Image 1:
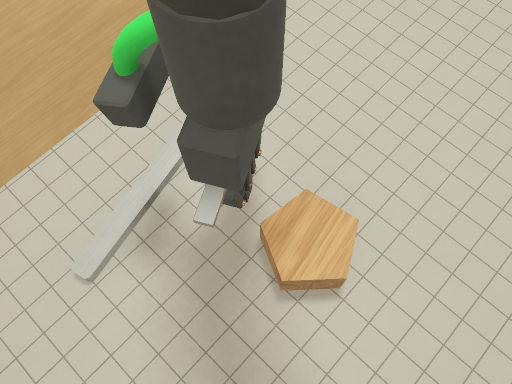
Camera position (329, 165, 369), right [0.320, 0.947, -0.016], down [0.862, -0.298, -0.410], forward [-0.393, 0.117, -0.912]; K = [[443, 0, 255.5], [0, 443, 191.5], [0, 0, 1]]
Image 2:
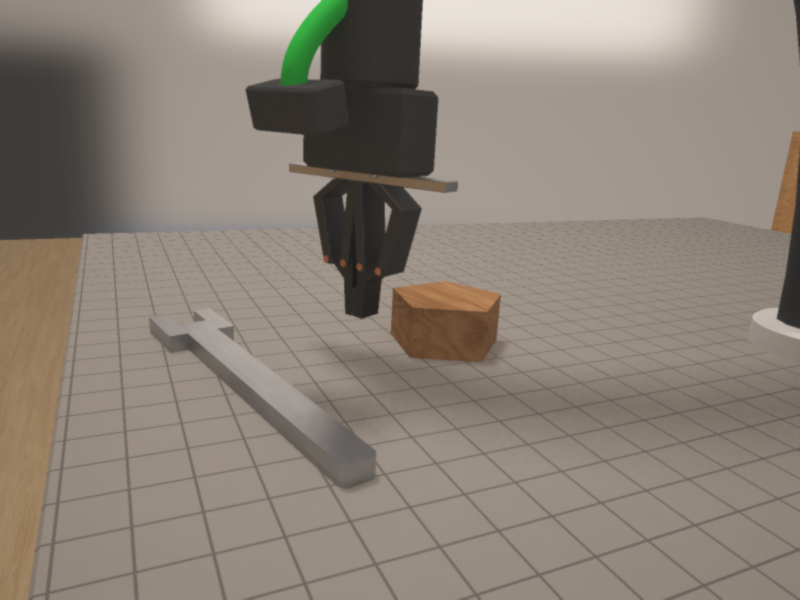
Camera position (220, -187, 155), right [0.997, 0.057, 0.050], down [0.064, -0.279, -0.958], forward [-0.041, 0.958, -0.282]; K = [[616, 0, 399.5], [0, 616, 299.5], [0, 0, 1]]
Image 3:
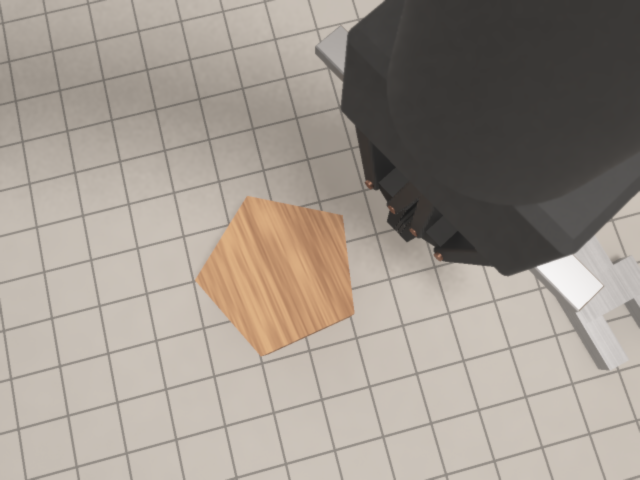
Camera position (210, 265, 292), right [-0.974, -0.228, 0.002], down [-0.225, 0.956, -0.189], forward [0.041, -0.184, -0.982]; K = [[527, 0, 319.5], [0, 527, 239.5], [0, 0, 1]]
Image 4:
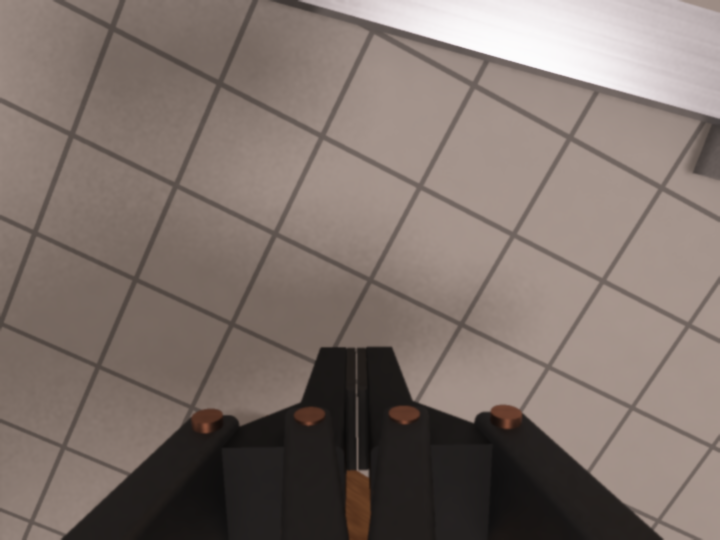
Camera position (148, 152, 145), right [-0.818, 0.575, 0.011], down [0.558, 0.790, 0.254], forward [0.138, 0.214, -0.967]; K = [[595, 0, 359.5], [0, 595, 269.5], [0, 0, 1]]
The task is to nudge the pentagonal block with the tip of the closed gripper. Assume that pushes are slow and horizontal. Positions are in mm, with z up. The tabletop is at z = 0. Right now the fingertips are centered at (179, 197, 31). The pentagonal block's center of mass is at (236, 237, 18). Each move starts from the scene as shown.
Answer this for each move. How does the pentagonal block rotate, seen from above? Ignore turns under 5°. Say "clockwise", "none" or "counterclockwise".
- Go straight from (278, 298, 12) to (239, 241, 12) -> none
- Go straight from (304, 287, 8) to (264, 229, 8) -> clockwise
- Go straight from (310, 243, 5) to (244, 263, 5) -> counterclockwise
